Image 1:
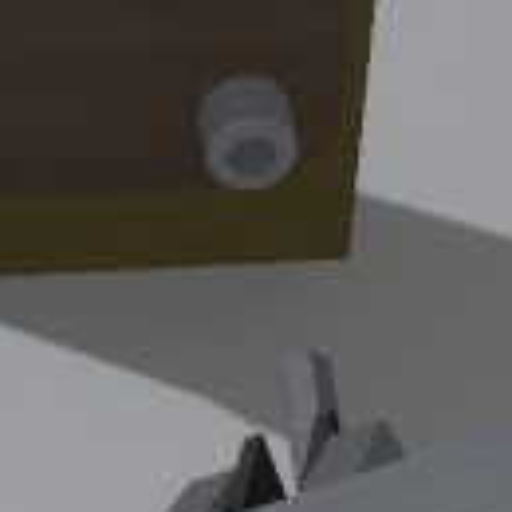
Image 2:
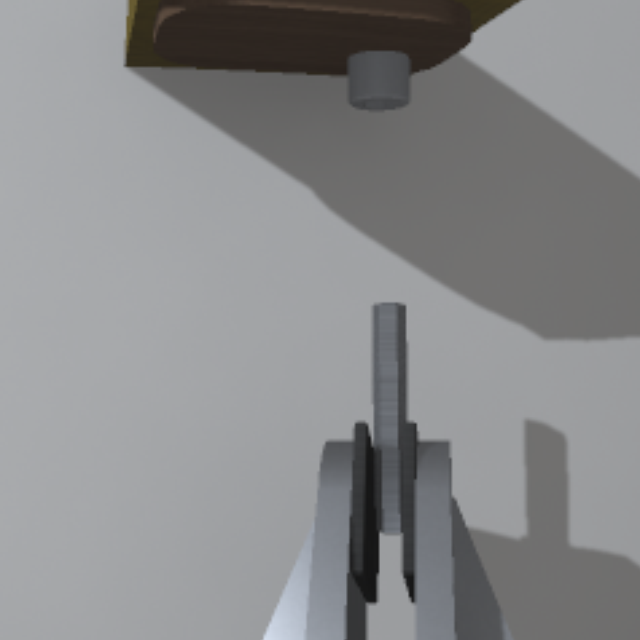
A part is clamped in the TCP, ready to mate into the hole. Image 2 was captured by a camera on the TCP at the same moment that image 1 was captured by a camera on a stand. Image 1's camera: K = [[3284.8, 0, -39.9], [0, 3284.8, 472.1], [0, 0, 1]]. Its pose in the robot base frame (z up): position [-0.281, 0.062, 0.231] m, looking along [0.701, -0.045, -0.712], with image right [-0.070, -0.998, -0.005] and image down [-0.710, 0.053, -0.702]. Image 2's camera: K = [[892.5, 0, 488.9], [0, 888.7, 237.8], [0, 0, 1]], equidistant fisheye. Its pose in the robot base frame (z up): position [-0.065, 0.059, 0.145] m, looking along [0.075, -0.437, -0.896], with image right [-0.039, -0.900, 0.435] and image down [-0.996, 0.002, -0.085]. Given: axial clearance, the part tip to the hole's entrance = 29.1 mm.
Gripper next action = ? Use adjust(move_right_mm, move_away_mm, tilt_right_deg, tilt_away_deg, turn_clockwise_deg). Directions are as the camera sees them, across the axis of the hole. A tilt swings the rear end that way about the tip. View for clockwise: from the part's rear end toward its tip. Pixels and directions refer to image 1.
adjust(-0.7, -0.9, 2, 1, 24)
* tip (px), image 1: [304, 366]
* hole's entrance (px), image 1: [252, 156]
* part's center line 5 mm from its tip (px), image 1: [310, 403]
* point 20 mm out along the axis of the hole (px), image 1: [280, 293]
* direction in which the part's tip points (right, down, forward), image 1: [-0.03, -0.70, 0.71]
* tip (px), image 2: [389, 303]
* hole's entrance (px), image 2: [379, 104]
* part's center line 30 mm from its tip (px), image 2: [392, 508]
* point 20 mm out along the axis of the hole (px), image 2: [382, 240]
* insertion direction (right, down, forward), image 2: [-0.04, -1.00, 0.08]
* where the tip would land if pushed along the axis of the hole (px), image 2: [383, 105]
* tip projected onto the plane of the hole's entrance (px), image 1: [261, 162]
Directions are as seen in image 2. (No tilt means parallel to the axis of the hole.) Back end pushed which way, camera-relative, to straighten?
Away from the camera.
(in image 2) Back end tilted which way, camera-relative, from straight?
Toward the camera.
